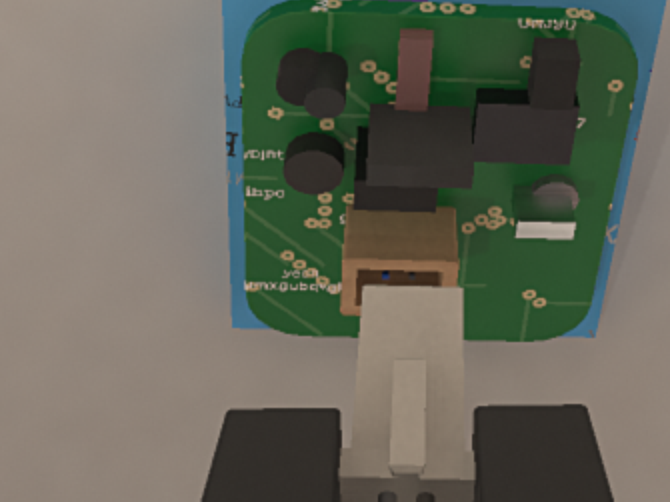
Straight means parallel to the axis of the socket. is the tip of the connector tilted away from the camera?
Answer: no
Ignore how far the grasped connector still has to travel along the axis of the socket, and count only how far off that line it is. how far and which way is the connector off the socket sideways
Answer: 1 mm right
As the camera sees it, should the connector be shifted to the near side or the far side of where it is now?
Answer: the far side
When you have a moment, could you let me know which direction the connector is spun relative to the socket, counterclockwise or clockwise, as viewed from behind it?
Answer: Counterclockwise
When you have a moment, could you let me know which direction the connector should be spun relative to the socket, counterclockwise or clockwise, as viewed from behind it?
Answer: Clockwise
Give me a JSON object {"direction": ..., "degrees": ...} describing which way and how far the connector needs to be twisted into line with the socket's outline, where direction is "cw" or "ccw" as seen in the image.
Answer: {"direction": "cw", "degrees": 3}
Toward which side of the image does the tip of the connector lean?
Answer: Right
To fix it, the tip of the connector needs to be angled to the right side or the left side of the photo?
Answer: It needs to be angled to the left side.
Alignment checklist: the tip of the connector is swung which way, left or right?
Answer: right
